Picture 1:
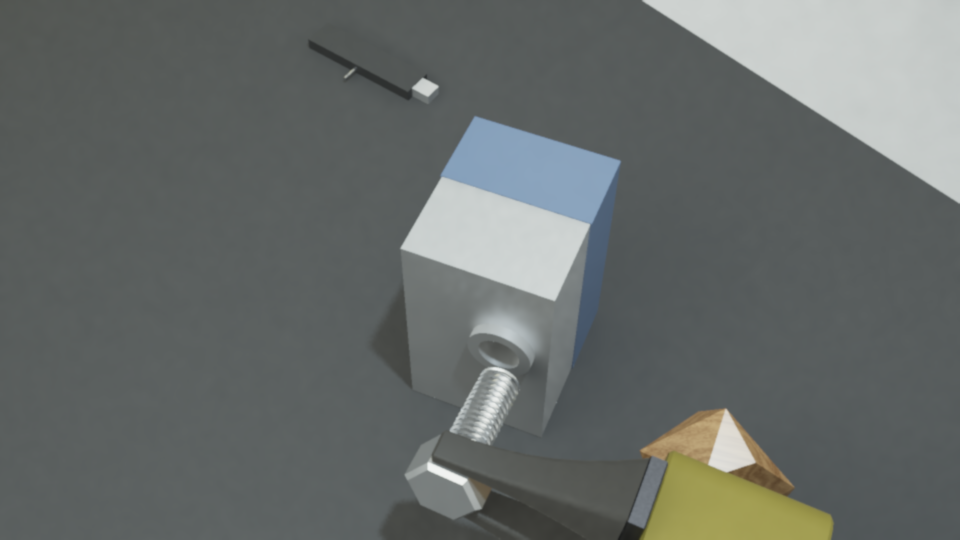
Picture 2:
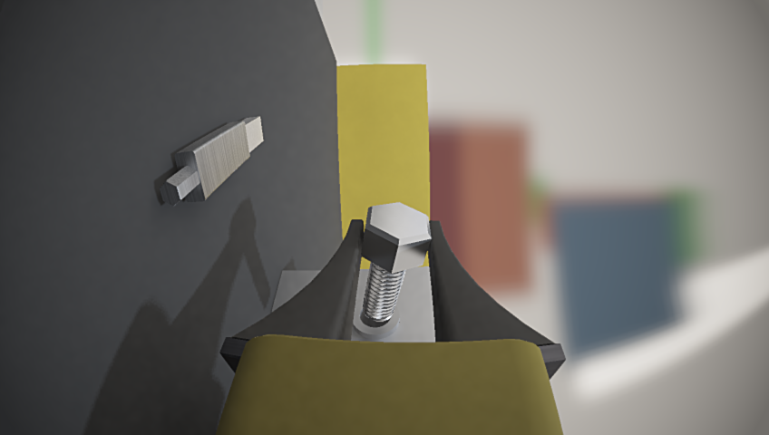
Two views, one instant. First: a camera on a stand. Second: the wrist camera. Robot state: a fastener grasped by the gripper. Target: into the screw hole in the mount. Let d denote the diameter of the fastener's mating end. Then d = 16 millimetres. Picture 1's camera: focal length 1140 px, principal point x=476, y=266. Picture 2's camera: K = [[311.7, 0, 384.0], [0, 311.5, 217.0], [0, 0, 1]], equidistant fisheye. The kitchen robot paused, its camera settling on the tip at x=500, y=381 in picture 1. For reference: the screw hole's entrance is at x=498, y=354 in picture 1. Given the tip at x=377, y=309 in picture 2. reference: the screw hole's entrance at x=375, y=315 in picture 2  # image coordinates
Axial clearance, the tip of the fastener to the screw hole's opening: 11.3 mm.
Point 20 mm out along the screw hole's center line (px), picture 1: x=478, y=397
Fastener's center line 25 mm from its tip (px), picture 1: x=475, y=430
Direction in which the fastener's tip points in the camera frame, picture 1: [0.38, -0.63, 0.68]
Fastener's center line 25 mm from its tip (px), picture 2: x=386, y=274
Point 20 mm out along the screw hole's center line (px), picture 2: x=374, y=290
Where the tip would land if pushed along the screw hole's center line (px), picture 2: x=378, y=322
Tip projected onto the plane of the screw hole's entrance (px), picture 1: x=512, y=357
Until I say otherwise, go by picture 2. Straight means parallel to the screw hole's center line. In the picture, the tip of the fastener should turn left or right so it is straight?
right
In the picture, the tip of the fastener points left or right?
left
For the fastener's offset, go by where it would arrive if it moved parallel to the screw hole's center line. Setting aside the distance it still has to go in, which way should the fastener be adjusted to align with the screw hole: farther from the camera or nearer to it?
Farther
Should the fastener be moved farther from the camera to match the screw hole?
Yes
